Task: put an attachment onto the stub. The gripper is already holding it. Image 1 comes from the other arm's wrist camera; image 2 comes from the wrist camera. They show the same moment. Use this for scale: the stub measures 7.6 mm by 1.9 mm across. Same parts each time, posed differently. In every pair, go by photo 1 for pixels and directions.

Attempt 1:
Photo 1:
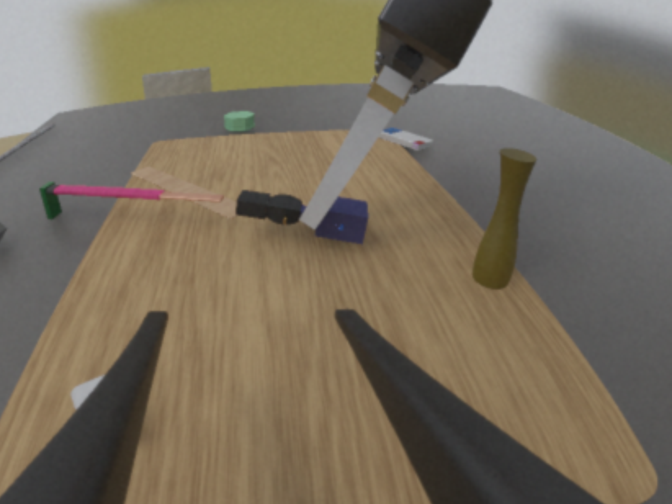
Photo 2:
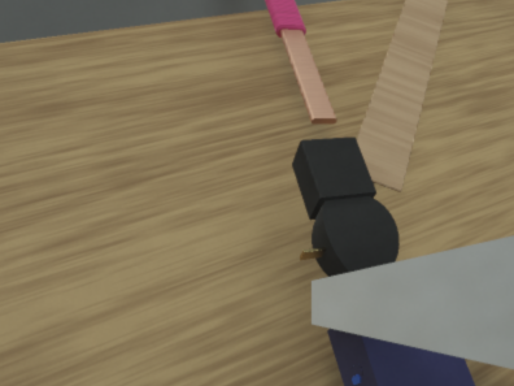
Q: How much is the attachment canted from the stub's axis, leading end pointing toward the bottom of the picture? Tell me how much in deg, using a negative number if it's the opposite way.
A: -5
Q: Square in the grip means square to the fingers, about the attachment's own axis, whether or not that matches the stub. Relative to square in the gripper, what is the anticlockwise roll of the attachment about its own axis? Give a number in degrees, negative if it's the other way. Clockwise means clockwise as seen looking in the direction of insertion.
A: 13
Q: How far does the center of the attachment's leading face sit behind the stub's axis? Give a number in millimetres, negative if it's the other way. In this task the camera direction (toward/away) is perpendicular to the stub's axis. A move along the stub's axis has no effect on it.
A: -3.4
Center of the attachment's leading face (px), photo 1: (238,202)
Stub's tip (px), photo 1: (222,198)
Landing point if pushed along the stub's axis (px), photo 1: (220,200)

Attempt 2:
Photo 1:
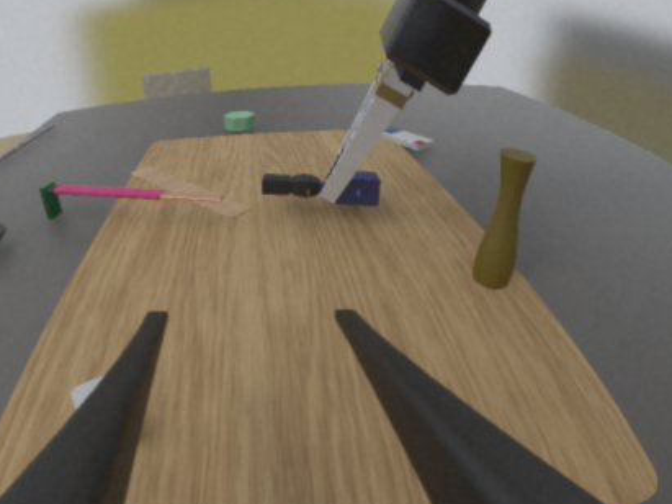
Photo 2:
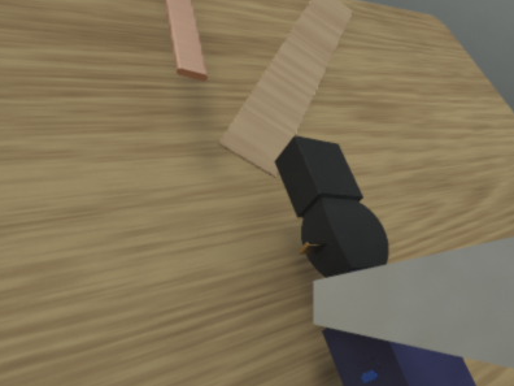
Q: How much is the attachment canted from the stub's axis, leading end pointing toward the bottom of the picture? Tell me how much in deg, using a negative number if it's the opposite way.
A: 2
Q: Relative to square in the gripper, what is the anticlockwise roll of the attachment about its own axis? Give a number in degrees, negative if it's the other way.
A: -7
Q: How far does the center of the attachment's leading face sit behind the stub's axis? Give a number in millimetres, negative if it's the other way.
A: 26.2
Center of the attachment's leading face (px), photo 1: (263,183)
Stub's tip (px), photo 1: (222,198)
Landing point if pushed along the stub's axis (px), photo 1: (236,182)

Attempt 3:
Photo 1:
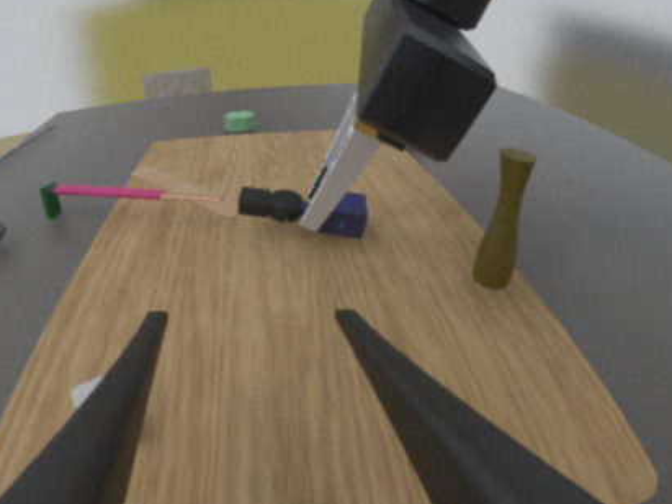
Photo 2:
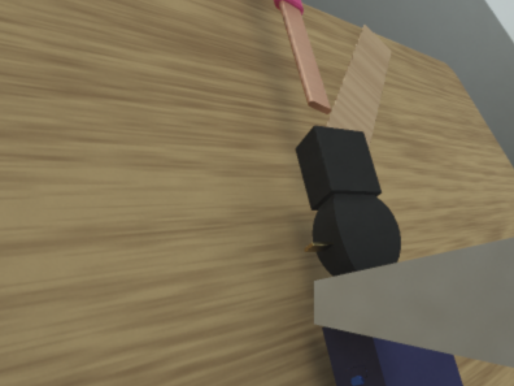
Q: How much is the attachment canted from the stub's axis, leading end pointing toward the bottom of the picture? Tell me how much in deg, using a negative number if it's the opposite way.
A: -3
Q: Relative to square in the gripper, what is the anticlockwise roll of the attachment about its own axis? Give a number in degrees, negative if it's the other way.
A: 0
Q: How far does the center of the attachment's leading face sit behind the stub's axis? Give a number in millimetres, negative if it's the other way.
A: 0.0
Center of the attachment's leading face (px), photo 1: (239,200)
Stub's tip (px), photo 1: (222,198)
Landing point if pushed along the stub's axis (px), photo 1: (222,198)

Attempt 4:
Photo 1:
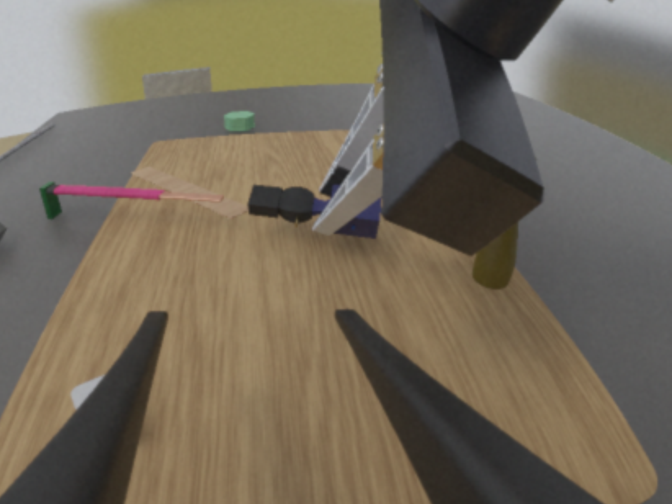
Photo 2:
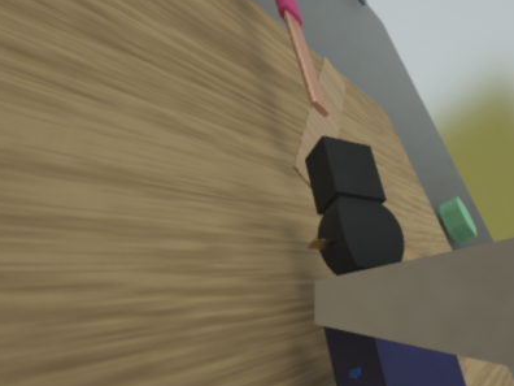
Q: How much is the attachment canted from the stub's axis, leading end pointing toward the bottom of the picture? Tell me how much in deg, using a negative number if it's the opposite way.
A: -2
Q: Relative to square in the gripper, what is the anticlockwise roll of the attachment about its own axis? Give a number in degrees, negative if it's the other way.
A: 0
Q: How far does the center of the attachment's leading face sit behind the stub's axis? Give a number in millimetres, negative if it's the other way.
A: -2.1
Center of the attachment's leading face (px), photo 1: (251,199)
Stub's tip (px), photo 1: (222,198)
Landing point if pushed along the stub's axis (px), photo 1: (221,197)
